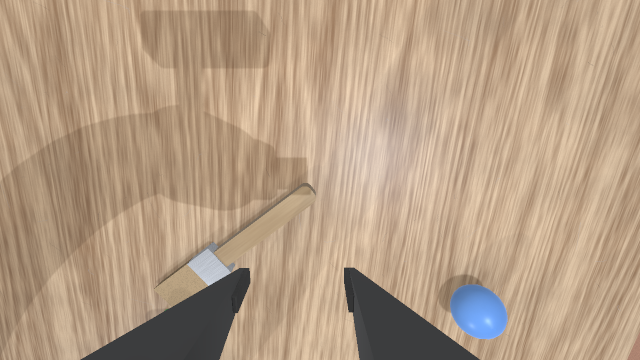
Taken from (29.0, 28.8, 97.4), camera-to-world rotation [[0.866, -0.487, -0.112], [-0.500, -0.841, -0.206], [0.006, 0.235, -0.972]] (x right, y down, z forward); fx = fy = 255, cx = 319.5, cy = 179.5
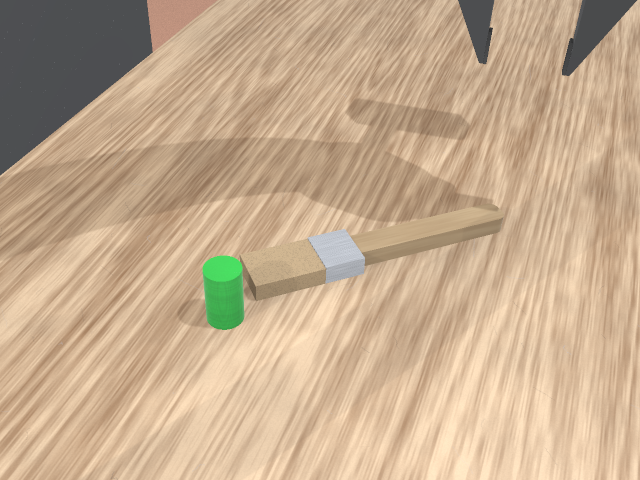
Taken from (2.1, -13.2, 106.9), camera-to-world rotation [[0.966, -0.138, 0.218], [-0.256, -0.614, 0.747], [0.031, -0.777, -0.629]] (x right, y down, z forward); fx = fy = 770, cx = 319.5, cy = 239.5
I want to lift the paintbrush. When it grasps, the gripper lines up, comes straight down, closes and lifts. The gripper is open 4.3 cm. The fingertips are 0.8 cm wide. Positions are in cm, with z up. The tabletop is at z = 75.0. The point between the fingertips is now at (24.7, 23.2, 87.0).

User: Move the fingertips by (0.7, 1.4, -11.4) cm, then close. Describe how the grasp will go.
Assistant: A finger catches its edge, and pushes it aside.

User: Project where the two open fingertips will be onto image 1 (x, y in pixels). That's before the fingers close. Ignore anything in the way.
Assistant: (281, 182) and (330, 182)

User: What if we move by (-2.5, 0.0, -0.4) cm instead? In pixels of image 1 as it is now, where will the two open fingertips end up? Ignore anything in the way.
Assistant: (209, 292) and (298, 291)

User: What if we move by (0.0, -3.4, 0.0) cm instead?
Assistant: (289, 328) and (377, 327)
